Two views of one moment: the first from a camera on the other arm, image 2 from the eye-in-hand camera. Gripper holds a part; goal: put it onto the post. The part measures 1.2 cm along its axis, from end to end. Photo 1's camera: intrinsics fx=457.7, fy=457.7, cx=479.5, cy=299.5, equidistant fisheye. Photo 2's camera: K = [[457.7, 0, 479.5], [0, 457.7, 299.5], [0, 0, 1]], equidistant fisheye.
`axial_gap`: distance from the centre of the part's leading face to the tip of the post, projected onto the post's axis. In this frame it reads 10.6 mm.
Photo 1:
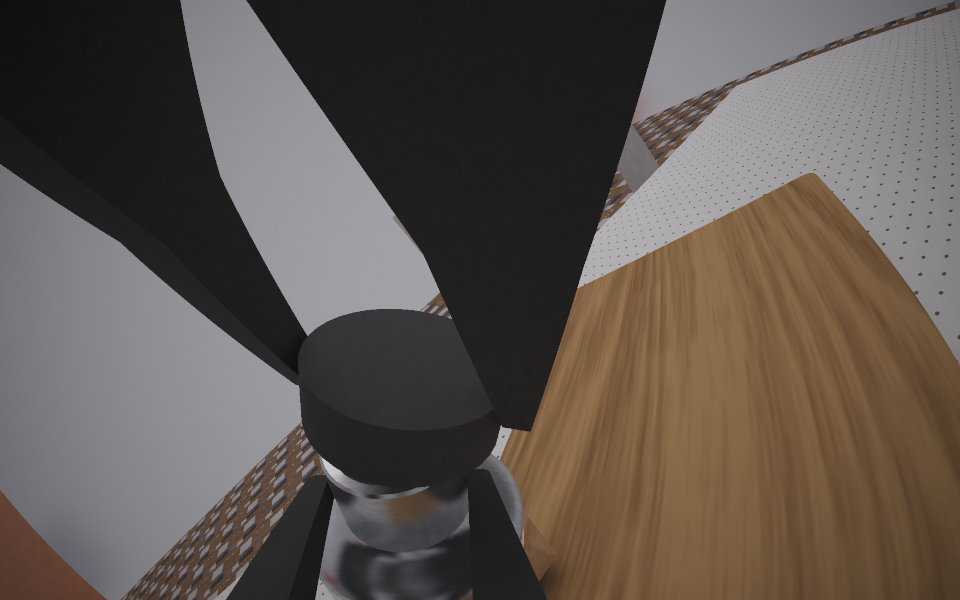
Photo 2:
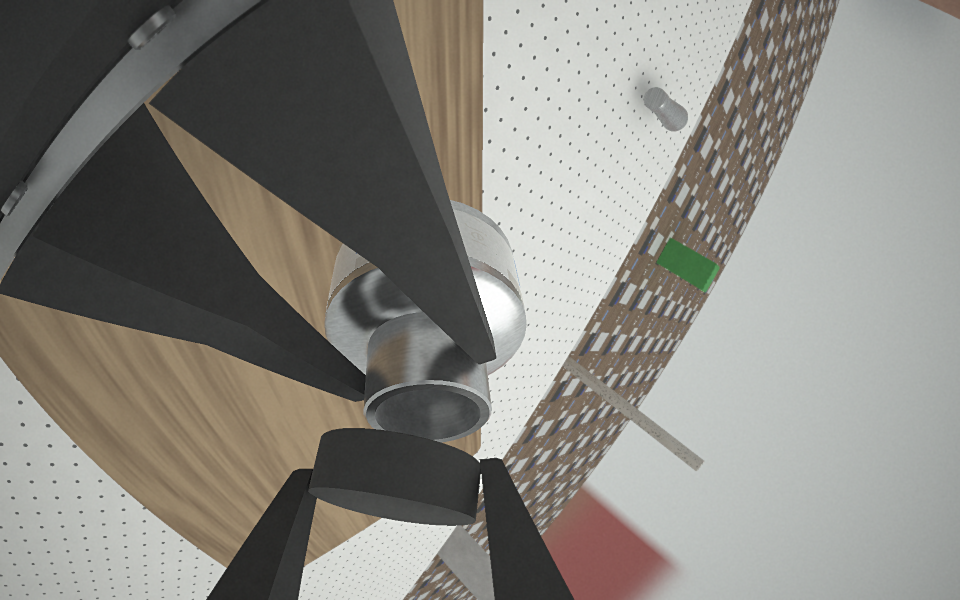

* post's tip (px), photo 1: (389, 439)
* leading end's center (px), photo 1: (400, 414)
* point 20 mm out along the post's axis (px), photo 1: (369, 355)
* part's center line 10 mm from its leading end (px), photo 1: (405, 366)
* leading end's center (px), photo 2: (400, 456)
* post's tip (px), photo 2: (427, 417)
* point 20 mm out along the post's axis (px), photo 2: (431, 501)
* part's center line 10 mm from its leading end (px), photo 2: (392, 502)
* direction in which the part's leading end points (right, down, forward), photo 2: [0.10, -0.81, 0.58]
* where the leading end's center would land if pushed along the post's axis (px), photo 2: (400, 412)
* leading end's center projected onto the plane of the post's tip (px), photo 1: (410, 456)

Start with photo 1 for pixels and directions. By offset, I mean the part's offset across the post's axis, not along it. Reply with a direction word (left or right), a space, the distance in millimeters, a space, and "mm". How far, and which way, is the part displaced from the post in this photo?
right 3 mm

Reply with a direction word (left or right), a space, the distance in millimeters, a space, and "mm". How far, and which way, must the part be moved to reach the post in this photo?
left 3 mm

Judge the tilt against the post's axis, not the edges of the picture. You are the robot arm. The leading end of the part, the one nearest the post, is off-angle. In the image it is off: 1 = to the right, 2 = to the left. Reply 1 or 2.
2

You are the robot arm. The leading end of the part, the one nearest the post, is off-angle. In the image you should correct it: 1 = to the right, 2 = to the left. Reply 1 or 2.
1

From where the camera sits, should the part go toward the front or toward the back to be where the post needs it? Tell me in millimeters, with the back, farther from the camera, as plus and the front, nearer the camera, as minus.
+6 mm

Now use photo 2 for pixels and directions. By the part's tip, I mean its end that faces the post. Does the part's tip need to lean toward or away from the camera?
It needs to lean away from the camera.
